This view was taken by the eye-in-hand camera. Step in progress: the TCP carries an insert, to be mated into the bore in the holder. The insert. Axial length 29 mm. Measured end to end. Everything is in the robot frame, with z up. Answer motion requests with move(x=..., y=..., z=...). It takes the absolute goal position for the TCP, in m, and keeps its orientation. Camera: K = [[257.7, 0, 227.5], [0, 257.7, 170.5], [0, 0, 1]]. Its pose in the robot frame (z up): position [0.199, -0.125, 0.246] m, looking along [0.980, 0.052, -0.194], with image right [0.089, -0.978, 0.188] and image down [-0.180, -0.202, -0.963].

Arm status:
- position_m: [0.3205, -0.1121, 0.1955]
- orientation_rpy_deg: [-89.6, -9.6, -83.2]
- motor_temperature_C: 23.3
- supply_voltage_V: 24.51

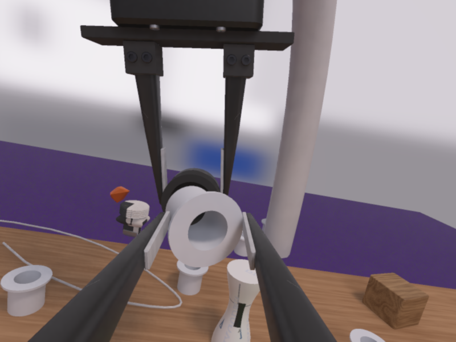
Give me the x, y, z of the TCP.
[0.3205, -0.1121, 0.1955]
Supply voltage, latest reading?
24.51 V
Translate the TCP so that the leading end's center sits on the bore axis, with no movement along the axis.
move(x=0.3204, y=-0.1111, z=0.1938)
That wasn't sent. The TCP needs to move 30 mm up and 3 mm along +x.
move(x=0.3235, y=-0.1121, z=0.2255)
